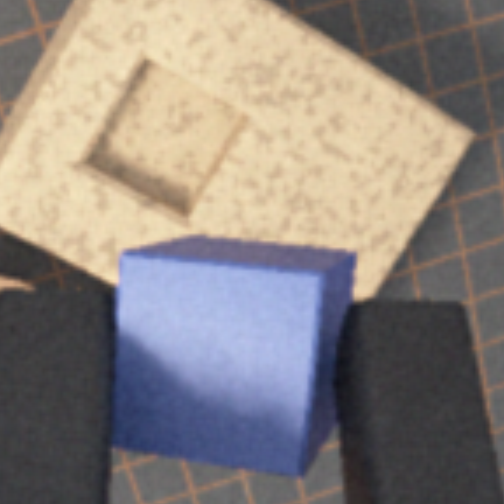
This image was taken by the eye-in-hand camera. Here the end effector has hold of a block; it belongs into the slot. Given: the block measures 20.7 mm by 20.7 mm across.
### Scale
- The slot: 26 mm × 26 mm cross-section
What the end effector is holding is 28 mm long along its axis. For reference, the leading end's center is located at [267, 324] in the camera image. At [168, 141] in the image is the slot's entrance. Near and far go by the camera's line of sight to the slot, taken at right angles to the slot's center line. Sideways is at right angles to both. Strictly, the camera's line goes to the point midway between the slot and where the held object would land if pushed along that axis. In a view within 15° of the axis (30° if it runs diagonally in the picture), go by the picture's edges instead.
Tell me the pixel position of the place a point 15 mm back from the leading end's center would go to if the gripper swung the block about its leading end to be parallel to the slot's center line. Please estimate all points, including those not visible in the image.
[298, 377]

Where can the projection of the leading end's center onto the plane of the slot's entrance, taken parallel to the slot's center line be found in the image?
[163, 147]

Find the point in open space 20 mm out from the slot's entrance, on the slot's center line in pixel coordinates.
[183, 165]

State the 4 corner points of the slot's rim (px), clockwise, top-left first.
[146, 57], [252, 118], [189, 222], [83, 165]

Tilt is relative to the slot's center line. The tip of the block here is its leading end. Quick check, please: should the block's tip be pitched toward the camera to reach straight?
Yes

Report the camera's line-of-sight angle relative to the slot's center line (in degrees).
16

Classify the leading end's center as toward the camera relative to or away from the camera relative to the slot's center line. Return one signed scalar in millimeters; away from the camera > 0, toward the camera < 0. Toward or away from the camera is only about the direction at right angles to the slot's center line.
0

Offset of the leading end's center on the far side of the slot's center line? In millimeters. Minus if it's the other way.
0

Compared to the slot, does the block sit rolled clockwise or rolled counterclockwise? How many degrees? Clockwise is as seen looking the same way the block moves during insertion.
28 degrees counterclockwise

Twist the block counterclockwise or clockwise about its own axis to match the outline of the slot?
Clockwise

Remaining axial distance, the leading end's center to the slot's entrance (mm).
Unclear at this size: about 79 to 102 mm. A closer look would help.

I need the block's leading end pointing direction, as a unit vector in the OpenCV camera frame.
[0.34, -0.10, 0.94]
